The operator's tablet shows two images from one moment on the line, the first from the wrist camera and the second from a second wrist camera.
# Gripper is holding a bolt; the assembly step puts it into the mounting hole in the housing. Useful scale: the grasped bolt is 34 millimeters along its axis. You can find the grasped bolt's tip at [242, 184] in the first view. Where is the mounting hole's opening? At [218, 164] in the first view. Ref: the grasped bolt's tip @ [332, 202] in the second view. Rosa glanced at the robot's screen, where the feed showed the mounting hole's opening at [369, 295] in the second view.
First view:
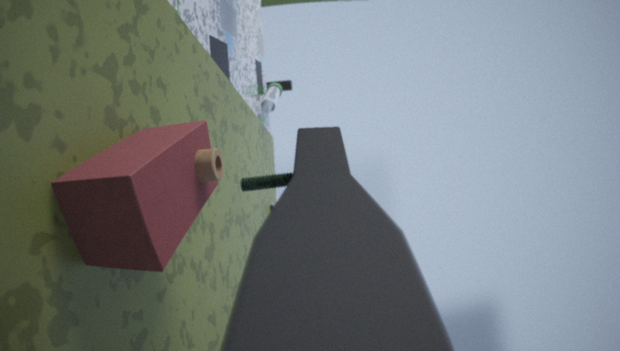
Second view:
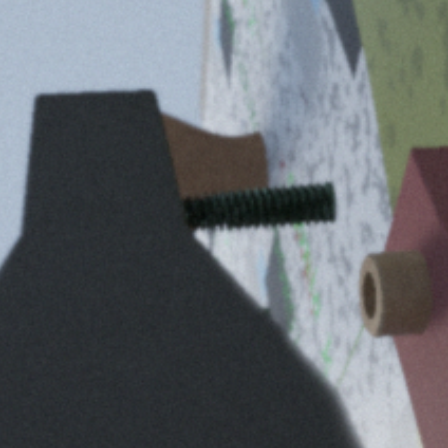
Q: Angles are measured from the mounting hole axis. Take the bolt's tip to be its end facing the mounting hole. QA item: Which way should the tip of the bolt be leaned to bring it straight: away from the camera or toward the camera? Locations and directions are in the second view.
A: The tip should be leaned 3° away from the camera.
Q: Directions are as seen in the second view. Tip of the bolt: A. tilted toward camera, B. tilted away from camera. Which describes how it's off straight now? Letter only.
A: A
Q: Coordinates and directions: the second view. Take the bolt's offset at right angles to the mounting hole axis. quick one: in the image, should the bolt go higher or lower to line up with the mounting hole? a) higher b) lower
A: b
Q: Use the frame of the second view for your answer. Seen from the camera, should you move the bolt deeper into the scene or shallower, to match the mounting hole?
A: Deeper
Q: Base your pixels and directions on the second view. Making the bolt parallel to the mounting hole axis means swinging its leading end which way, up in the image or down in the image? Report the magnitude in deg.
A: down, 2°
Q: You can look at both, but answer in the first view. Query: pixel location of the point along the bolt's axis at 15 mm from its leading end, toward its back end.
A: [286, 179]
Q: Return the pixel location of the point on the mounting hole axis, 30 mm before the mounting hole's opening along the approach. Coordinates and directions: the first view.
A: [315, 157]
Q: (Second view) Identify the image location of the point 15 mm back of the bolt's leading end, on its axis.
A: [202, 213]
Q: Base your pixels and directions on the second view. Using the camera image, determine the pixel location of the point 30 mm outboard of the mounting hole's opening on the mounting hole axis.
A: [115, 311]
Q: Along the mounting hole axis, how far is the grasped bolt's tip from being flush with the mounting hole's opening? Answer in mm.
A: 5 mm
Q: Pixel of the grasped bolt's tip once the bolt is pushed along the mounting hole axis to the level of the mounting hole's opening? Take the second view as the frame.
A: [372, 200]
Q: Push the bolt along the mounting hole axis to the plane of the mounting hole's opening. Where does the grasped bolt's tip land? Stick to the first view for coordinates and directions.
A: [228, 185]
